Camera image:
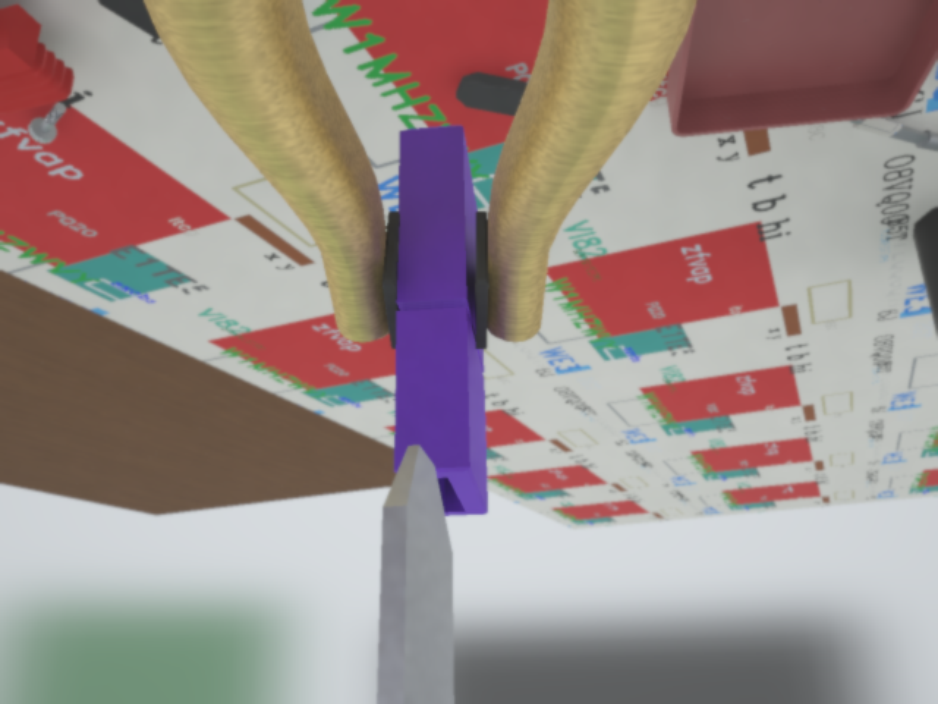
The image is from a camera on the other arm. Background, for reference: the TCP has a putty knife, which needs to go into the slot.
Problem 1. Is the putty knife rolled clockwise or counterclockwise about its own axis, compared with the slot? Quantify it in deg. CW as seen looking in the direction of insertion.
counterclockwise, 5°
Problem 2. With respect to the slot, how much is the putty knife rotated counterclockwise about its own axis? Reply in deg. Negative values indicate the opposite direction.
+5
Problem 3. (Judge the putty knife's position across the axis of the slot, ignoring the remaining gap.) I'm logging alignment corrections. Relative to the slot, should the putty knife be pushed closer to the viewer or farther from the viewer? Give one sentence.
It should be pushed farther from the viewer.
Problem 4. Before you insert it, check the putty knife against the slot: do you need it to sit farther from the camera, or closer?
Farther
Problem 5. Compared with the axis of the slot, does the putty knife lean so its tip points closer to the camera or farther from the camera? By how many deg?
farther, 3°
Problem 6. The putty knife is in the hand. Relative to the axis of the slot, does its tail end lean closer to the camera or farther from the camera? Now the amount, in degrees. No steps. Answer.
closer, 3°
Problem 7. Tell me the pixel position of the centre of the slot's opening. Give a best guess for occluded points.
(446, 496)
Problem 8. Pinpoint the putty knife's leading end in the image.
(421, 456)
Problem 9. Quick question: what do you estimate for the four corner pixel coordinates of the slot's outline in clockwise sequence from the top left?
(423, 478), (447, 477), (465, 511), (444, 512)
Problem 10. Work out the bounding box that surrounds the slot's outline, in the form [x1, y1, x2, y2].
[423, 477, 465, 512]
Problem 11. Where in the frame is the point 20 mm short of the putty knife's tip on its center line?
(420, 659)
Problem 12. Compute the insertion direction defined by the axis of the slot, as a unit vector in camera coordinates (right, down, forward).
[-0.02, -0.92, 0.39]
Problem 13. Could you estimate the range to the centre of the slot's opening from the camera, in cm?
11.2 cm
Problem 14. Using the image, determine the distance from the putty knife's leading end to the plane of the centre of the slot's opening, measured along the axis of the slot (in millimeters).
1.7 mm
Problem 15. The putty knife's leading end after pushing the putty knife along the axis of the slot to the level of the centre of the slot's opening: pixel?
(422, 440)
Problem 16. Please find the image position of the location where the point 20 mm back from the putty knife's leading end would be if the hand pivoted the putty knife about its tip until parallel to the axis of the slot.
(421, 660)
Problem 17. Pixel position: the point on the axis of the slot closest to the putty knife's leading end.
(446, 508)
